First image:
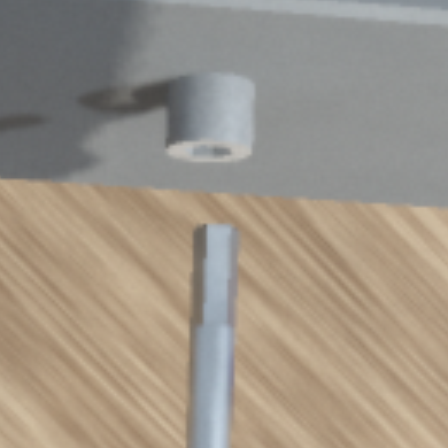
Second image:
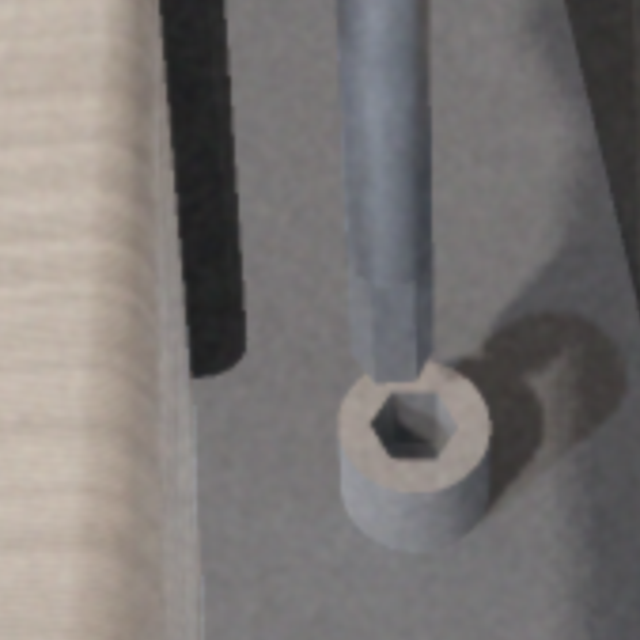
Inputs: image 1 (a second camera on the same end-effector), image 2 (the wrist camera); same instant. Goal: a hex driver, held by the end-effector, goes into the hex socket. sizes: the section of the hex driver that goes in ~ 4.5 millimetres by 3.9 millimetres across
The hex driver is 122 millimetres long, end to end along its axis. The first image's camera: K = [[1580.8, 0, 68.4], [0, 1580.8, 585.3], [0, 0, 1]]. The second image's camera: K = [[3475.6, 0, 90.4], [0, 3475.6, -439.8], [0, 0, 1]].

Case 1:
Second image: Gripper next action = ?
Turn the hex driver 7° clockwise, as seen from its rear end. Move the hex driver 0.11 cm right. Then push it straight in.
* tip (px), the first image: (216, 227)
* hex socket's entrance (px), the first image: (208, 151)
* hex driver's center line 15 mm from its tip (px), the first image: (210, 378)
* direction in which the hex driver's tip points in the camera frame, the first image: [0.04, -1.00, -0.02]
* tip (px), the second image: (392, 354)
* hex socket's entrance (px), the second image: (413, 425)
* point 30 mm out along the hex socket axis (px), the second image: (406, 106)
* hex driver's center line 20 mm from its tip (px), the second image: (386, 138)
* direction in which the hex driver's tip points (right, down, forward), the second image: [0.08, 0.71, 0.70]
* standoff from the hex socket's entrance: 0.74 cm
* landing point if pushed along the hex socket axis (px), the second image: (394, 426)
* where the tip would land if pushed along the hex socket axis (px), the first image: (219, 152)
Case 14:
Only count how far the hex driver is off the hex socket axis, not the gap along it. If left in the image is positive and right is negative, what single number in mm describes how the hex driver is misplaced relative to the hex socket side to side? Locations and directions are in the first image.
-1.1 mm
